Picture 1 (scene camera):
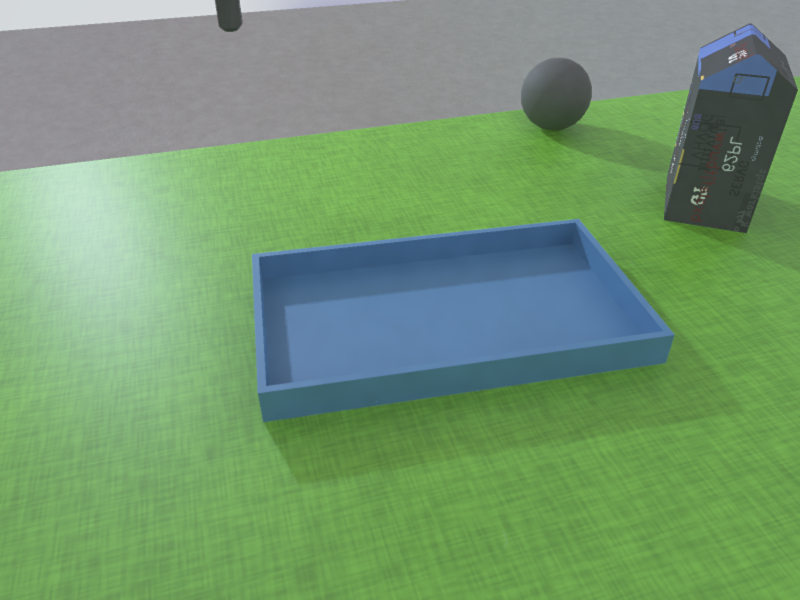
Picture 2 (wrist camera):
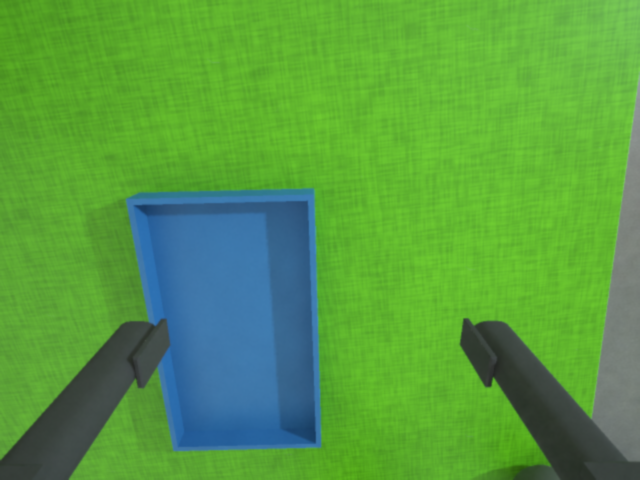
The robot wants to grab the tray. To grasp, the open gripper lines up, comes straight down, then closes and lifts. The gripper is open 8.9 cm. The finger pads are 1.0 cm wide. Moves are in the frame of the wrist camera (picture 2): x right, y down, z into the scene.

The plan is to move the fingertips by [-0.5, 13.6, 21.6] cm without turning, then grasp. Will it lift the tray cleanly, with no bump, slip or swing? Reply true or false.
false

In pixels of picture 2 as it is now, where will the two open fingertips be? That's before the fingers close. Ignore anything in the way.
[260, 431] and [364, 430]

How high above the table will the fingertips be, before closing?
0.4 cm
